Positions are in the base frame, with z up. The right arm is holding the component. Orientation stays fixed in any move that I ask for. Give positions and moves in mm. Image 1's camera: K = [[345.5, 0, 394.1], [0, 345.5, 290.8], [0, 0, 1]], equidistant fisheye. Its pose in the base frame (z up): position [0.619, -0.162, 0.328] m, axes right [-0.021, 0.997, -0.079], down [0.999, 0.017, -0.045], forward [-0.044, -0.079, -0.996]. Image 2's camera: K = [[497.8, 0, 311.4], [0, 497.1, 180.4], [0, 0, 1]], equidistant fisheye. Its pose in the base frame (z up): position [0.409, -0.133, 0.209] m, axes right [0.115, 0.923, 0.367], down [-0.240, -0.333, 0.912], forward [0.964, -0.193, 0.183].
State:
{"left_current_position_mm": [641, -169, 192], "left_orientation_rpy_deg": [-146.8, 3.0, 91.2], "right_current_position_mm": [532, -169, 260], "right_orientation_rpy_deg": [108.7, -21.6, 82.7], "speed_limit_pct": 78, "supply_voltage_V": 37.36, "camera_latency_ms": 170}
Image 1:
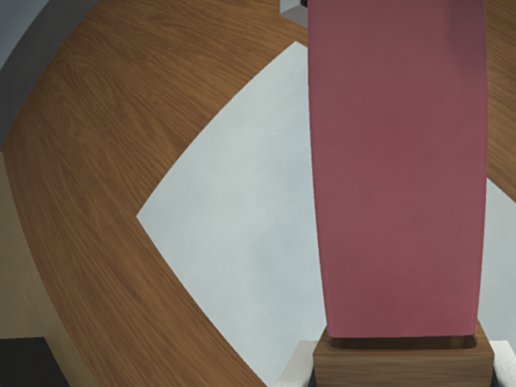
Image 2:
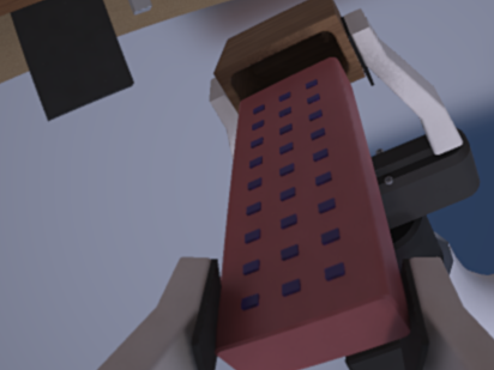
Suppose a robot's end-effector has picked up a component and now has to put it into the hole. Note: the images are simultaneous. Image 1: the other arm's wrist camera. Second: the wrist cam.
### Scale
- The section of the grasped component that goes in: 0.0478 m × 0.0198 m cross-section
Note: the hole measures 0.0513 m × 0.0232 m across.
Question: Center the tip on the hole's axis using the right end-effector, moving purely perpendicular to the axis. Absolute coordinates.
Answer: [529, -169, 253]
